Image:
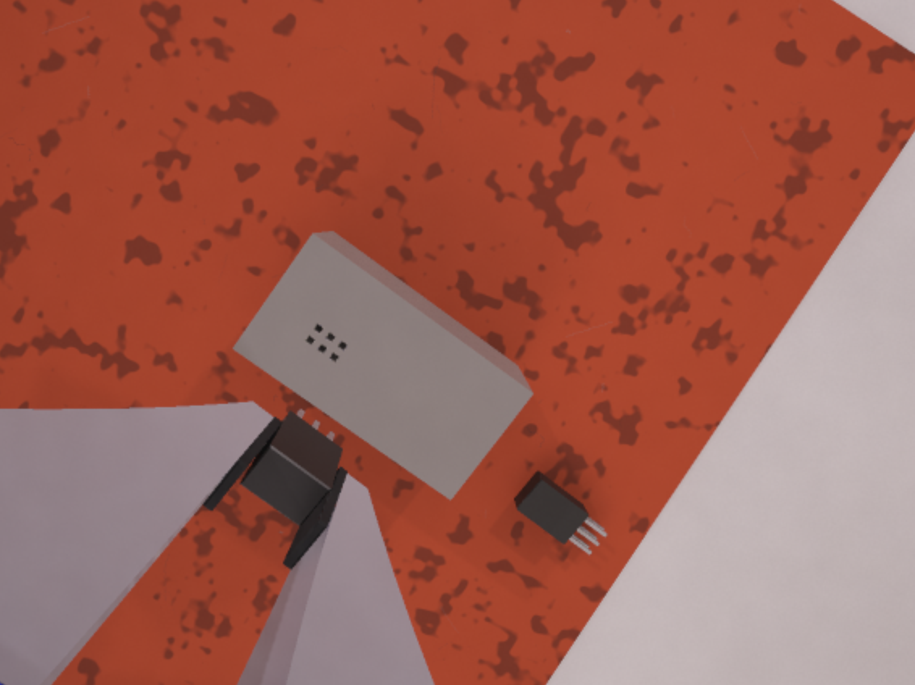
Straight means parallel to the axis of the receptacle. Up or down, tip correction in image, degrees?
Down 2°
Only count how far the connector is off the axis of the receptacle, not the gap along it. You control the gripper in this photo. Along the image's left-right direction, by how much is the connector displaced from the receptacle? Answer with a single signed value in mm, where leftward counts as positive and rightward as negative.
-2.6 mm
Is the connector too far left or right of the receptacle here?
right
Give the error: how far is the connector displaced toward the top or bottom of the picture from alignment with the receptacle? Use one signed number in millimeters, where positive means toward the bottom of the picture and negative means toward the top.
+9.9 mm
